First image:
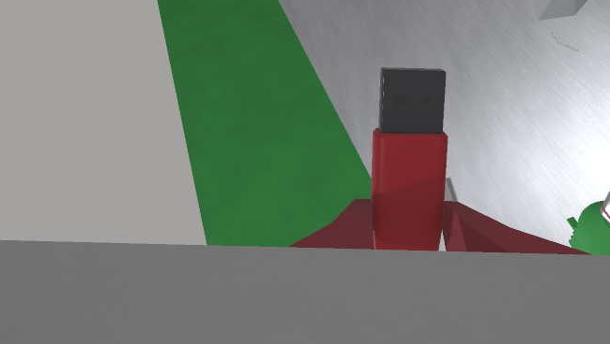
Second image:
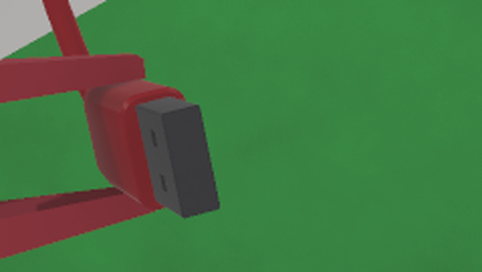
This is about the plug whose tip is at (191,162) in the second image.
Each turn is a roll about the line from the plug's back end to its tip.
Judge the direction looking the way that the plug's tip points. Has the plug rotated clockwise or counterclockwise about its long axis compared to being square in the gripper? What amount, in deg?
clockwise, 5 deg

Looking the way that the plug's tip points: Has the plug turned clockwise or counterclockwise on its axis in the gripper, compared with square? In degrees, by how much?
clockwise, 5 deg

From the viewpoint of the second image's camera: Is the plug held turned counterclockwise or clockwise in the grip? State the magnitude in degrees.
counterclockwise, 5 deg
